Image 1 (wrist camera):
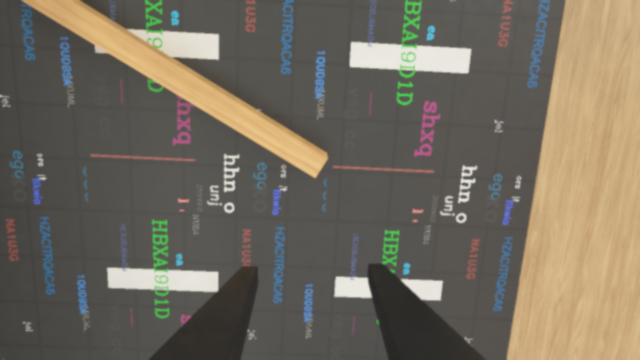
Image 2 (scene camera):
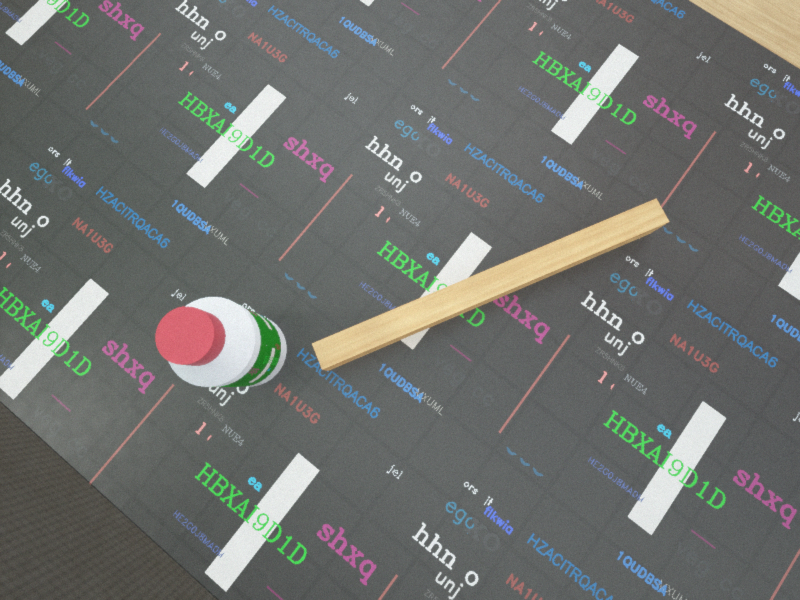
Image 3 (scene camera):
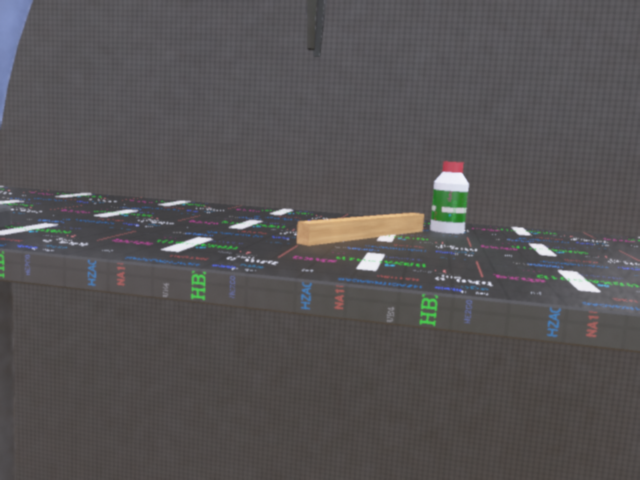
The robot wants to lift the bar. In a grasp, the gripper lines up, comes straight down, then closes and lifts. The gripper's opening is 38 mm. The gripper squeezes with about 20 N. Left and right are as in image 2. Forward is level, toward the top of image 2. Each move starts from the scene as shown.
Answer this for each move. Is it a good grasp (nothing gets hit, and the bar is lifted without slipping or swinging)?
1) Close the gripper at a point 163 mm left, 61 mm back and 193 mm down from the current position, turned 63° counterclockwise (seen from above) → Yes
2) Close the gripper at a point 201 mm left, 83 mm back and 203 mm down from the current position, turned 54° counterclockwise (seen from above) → Yes
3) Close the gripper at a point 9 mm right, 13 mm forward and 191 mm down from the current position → No
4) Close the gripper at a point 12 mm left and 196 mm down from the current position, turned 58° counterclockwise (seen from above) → Yes
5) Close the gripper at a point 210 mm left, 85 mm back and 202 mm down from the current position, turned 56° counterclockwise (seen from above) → Yes
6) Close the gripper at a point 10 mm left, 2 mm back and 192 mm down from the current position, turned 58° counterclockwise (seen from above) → Yes
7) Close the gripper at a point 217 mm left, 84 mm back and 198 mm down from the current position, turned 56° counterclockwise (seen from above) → Yes
